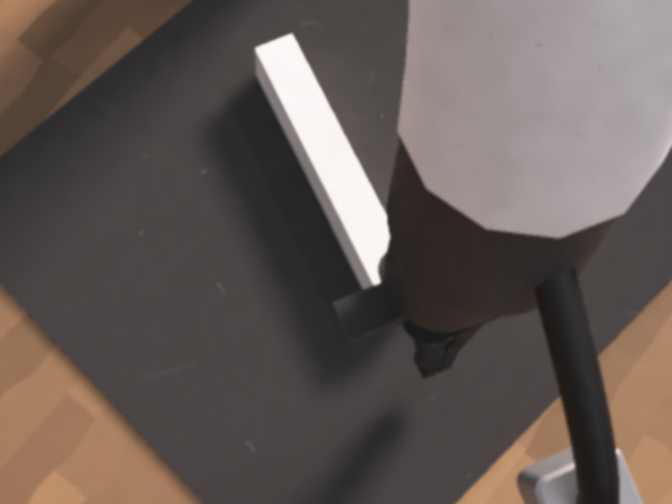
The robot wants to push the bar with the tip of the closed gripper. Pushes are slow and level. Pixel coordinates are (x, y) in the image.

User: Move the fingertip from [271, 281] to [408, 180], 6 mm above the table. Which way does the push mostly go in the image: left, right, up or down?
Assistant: right

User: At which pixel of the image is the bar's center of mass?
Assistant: [334, 174]

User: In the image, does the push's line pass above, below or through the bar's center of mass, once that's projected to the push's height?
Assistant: Below it

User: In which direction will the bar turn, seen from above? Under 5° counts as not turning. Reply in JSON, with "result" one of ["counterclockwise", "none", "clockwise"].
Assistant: {"result": "counterclockwise"}
